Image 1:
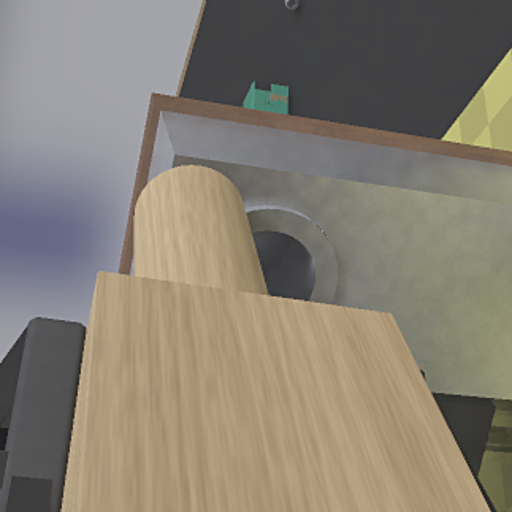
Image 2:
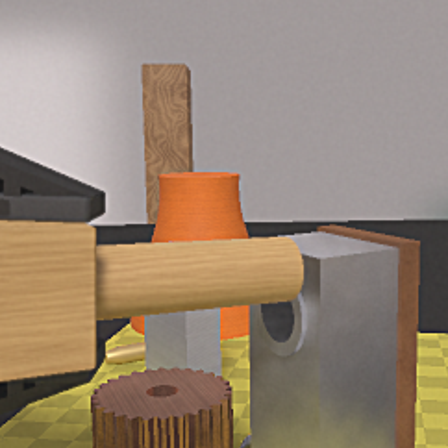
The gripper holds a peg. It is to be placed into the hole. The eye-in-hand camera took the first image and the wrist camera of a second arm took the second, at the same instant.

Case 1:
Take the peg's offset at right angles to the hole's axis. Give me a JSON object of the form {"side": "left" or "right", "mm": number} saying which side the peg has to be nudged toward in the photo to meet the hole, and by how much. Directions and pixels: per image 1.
{"side": "right", "mm": 7.0}

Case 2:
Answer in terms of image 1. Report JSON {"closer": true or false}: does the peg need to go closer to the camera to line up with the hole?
{"closer": false}

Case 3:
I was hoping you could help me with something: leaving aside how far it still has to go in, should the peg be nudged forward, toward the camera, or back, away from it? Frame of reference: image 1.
back

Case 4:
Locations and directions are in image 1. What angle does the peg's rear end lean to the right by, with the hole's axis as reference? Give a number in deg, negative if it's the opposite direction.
-3

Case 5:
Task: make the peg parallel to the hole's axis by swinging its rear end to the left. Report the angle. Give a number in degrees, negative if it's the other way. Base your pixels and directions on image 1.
-3
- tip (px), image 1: [190, 217]
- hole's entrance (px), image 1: [264, 280]
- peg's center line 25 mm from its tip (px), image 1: [201, 297]
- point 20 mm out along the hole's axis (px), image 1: [290, 342]
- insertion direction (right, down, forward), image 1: [-0.21, -0.29, 0.94]
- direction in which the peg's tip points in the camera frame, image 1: [-0.15, -0.31, 0.94]
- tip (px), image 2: [286, 268]
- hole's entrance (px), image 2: [276, 312]
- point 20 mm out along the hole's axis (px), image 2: [208, 324]
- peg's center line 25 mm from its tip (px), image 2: [191, 275]
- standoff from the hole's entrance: 3.4 mm
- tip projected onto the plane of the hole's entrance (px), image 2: [297, 267]
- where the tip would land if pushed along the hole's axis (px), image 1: [187, 208]

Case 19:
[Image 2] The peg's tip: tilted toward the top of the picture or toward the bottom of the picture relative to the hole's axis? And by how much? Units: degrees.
3° down

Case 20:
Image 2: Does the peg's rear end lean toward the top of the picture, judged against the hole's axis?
yes

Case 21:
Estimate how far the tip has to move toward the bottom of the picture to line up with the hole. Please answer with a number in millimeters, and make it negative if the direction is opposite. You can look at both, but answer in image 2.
10.4

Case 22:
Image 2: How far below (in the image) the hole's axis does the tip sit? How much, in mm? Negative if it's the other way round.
-10.4
